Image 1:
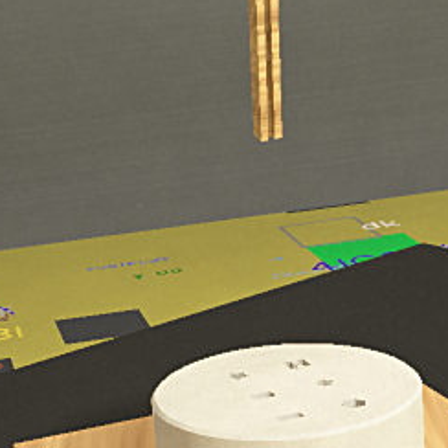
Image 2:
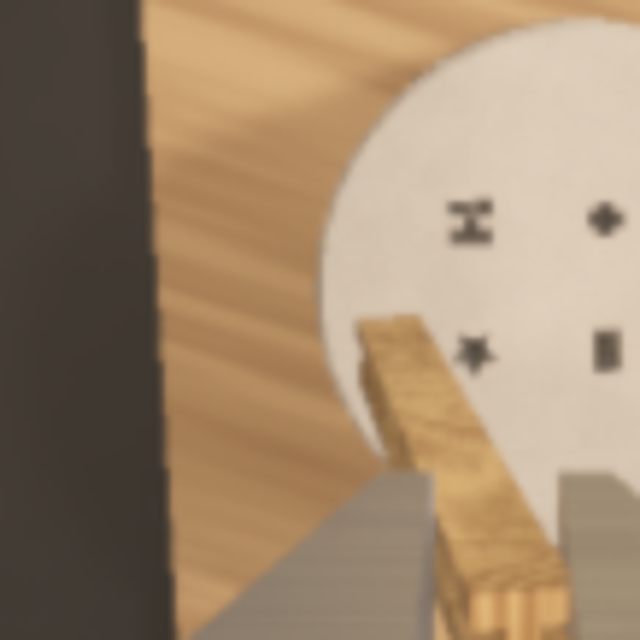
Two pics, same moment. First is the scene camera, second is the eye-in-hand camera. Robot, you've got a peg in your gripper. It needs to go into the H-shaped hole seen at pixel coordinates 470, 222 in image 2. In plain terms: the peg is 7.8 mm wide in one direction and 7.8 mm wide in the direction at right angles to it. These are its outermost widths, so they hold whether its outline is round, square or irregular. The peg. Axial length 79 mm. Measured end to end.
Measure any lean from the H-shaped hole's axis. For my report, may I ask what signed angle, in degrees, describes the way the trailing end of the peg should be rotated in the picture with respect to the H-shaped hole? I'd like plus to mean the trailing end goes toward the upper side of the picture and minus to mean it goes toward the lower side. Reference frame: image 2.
+2°
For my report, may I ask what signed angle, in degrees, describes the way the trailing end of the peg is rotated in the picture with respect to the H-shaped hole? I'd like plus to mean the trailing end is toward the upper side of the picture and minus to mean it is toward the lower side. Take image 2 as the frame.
-2°
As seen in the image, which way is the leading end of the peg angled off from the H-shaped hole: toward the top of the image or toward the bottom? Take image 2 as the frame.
top
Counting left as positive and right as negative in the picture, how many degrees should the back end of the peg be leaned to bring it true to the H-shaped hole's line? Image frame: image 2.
11°
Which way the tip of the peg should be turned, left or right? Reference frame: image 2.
It should be turned to the right.
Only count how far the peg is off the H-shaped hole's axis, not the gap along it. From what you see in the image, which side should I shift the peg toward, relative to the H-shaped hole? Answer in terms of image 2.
The right
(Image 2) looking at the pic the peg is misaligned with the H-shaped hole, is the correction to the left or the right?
to the right
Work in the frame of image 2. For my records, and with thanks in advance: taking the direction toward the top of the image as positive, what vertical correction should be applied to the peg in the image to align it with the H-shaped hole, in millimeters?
+2 mm
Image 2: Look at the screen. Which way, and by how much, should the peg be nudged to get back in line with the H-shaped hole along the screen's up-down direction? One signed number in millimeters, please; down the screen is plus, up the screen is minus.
-2 mm
